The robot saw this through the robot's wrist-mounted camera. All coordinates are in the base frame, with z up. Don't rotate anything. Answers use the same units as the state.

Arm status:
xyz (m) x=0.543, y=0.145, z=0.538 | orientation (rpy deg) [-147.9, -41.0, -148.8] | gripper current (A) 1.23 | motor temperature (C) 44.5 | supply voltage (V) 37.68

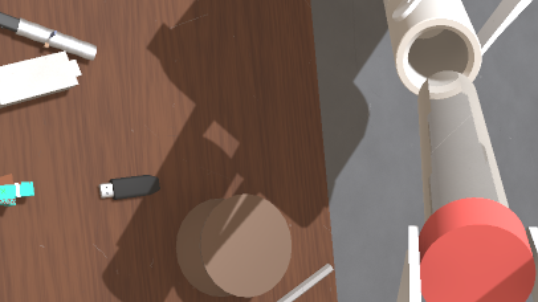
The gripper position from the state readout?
x=0.543, y=0.145, z=0.538
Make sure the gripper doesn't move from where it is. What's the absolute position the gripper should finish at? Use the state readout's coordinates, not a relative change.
x=0.543, y=0.145, z=0.538
